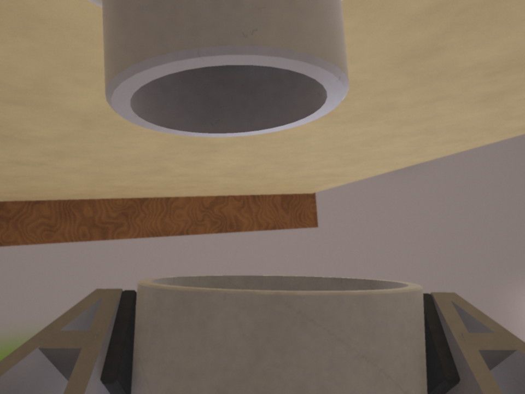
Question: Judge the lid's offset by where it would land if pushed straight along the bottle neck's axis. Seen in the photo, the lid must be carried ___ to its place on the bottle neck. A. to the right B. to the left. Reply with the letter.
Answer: B
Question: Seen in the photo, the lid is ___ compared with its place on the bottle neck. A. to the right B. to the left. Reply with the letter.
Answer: A
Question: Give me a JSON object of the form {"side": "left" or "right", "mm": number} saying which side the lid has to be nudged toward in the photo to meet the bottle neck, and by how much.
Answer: {"side": "left", "mm": 6.6}
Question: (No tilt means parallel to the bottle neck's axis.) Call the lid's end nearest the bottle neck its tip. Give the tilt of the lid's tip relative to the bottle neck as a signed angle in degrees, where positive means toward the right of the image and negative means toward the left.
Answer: +5°
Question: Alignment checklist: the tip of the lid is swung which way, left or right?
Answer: right
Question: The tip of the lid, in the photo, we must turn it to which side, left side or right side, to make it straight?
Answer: left
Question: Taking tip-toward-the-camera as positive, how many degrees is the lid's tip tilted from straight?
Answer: -3 degrees
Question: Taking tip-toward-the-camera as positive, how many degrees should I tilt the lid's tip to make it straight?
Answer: 3 degrees
